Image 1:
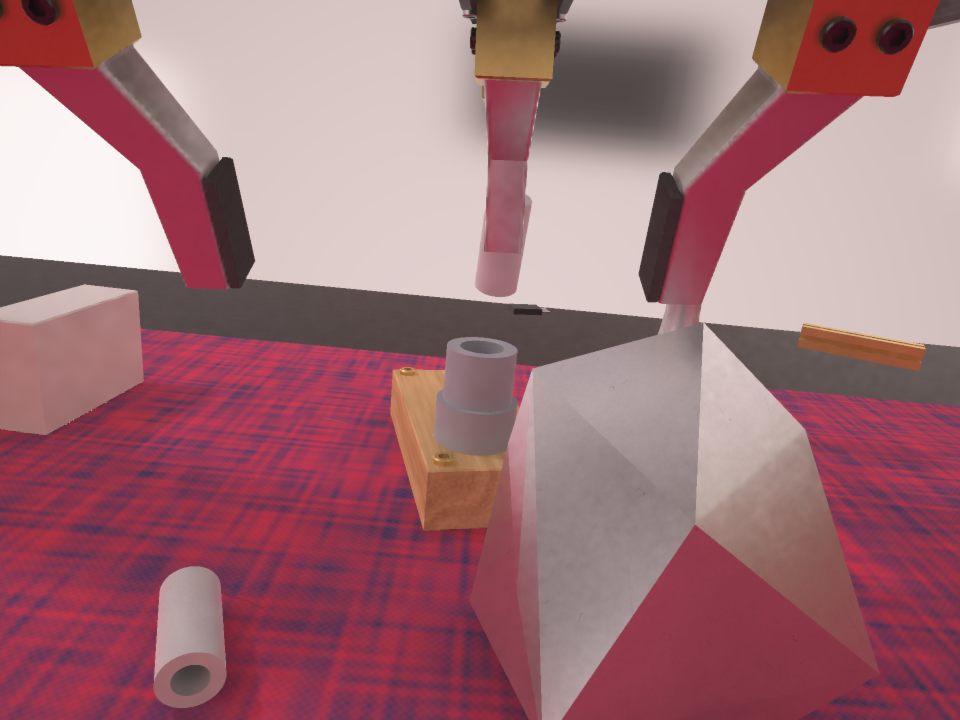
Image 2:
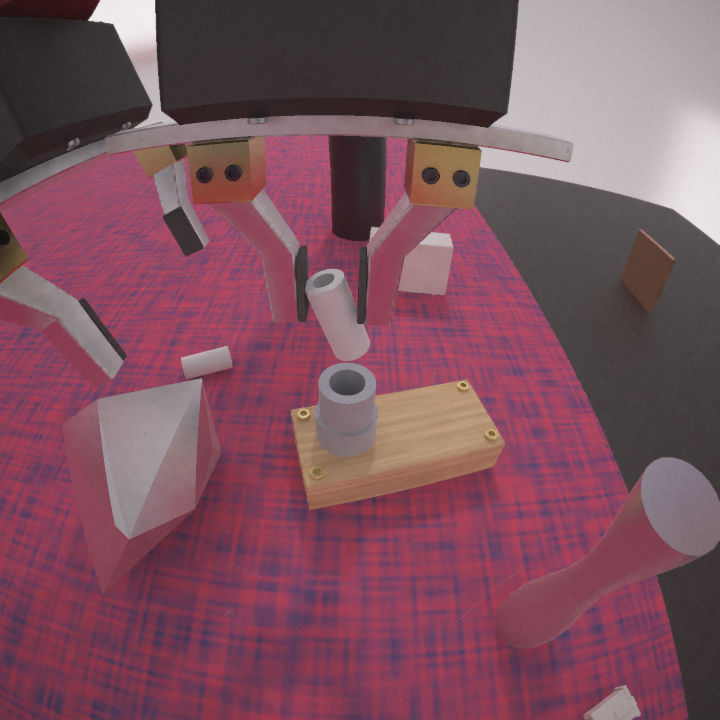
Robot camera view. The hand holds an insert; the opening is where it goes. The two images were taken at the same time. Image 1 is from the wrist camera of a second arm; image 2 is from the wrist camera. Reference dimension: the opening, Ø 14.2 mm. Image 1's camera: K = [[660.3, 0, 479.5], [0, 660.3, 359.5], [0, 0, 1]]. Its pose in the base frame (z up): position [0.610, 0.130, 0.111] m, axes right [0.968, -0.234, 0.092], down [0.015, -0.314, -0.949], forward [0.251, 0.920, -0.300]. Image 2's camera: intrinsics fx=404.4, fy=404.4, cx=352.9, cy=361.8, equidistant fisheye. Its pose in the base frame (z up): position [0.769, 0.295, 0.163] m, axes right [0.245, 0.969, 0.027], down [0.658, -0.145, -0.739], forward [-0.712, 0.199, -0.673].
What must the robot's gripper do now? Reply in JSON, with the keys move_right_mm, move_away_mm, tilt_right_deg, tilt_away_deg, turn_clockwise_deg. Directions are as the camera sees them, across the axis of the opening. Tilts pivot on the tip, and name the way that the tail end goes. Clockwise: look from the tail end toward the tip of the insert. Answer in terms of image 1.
{"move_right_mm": -2.3, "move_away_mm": -1.3, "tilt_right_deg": -3, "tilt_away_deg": 19, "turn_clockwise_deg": 0}
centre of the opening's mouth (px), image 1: (482, 347)
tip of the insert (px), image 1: (495, 285)
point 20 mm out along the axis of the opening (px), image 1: (488, 284)
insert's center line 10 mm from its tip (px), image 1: (500, 257)
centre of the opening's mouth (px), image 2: (347, 382)
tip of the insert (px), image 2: (351, 347)
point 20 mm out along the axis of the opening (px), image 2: (348, 342)
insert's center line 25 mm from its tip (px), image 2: (327, 290)
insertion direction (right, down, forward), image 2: [-0.03, 0.74, 0.67]
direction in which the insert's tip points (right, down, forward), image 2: [0.30, 0.68, 0.67]
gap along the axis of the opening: 19.7 mm
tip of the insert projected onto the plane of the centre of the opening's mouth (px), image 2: (350, 386)
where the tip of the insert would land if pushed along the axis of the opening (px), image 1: (489, 346)
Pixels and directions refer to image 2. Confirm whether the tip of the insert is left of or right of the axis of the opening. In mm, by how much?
right, 1.3 mm
